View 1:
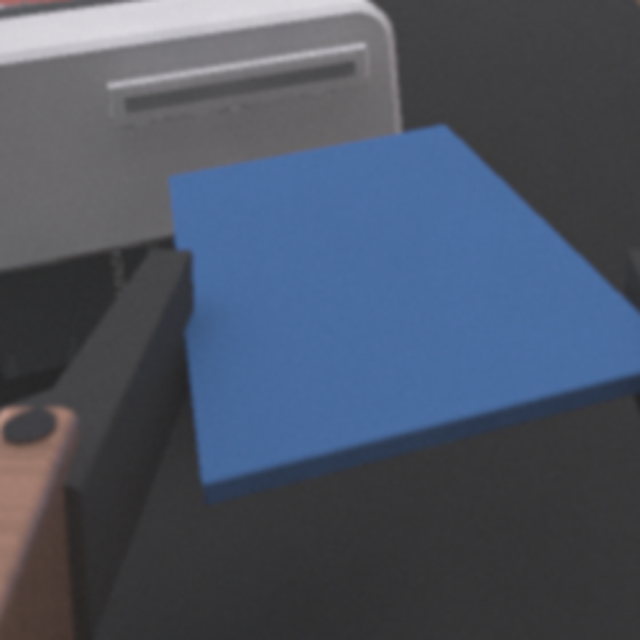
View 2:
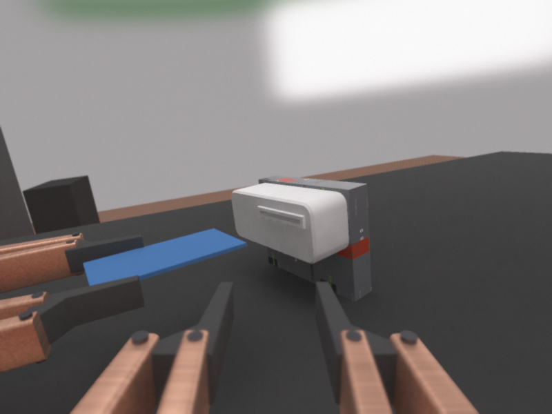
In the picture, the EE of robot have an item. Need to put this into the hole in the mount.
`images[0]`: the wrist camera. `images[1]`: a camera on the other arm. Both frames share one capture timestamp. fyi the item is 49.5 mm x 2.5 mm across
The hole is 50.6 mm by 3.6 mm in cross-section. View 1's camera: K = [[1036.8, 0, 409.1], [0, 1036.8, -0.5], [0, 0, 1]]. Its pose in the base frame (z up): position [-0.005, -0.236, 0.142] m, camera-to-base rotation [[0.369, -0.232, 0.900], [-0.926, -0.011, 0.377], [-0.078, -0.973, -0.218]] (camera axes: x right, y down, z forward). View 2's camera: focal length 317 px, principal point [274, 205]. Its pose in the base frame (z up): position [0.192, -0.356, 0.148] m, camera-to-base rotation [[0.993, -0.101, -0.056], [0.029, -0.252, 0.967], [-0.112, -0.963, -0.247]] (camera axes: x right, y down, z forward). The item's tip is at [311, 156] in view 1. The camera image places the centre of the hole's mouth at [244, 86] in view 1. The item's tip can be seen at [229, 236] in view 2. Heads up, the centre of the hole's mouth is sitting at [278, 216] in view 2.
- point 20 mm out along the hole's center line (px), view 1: [260, 112]
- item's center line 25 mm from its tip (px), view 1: [338, 206]
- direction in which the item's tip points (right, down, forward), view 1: [-0.26, -0.17, 0.95]
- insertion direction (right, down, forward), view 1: [-0.31, -0.18, 0.93]
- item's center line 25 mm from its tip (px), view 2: [194, 246]
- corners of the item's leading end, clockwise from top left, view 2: [213, 228], [246, 242], [247, 246], [214, 231]
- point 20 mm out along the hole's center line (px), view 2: [257, 223]
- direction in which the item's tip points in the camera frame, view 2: [0.82, -0.21, 0.54]
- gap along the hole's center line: 47.5 mm
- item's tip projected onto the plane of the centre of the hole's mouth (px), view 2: [282, 218]
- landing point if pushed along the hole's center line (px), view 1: [263, 85]

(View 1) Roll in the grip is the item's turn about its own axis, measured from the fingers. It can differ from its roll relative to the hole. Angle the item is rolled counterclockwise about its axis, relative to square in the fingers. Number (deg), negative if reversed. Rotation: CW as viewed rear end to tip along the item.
6

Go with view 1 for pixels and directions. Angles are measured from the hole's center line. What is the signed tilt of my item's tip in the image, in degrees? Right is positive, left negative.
3°

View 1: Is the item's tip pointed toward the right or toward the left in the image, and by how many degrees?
Toward the right, 3°

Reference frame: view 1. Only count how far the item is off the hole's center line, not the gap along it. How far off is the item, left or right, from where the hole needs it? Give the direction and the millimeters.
4.3 mm right

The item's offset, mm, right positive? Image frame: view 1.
4.3 mm

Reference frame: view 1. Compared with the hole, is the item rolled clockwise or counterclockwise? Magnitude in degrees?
1° counterclockwise

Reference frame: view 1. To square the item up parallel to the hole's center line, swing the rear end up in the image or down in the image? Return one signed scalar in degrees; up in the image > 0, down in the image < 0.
-1

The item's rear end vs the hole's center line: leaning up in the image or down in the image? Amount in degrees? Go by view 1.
1° up

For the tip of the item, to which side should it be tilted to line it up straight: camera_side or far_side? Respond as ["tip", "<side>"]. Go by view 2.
["tip", "far_side"]
